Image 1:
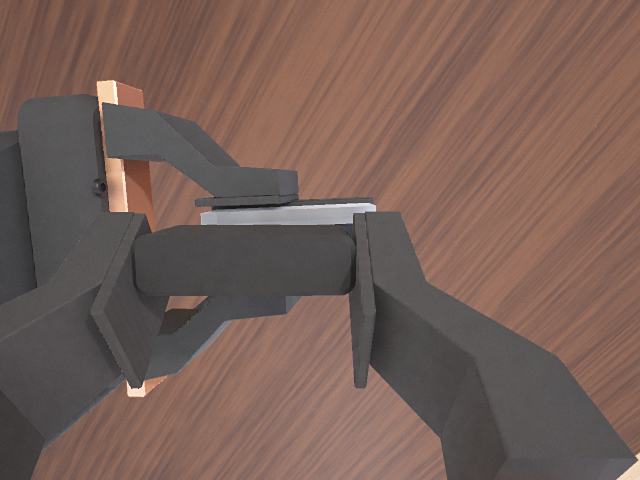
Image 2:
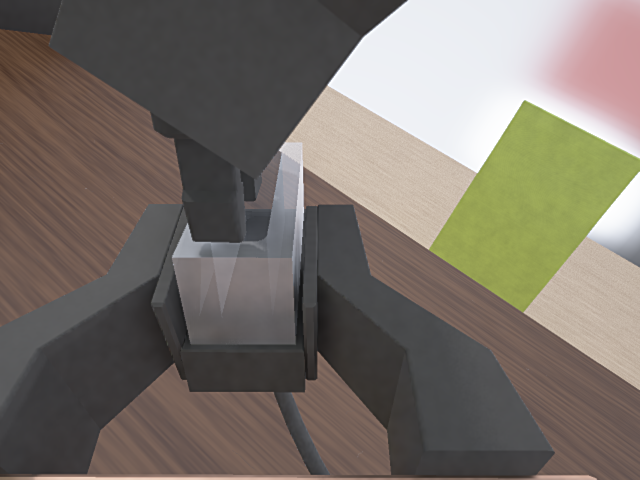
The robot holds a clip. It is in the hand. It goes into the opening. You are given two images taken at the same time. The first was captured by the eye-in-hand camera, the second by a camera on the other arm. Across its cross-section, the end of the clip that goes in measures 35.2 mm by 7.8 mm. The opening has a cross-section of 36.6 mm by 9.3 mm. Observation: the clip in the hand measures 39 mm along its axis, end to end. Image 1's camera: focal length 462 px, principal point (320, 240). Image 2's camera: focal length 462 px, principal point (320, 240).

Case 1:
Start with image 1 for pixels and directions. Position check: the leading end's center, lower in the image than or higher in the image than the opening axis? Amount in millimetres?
Higher, 1.4 mm
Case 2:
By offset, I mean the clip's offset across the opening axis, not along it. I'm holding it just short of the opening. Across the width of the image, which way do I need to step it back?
To the right.
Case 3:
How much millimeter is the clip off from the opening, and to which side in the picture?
5.5 mm to the left
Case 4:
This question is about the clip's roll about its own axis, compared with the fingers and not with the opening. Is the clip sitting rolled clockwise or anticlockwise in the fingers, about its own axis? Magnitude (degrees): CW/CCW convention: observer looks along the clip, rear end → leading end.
0 degrees
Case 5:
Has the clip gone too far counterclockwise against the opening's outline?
No
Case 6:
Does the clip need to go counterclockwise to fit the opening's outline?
Yes
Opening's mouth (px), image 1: (289, 244)
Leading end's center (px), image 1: (268, 239)
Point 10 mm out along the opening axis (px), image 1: (287, 249)
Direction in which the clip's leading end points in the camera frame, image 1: [0.00, -0.12, 0.99]
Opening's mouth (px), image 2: (251, 187)
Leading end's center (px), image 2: (237, 192)
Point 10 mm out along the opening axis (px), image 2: (246, 137)
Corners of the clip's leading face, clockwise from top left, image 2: (233, 156), (271, 157), (242, 243), (191, 241)
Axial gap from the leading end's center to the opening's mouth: 1.8 mm
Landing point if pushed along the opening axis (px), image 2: (238, 201)
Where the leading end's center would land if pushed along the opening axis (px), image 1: (268, 238)
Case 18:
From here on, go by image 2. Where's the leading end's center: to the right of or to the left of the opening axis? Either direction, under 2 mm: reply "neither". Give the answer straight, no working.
Left
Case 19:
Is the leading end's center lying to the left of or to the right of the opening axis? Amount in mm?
Left, 2.6 mm
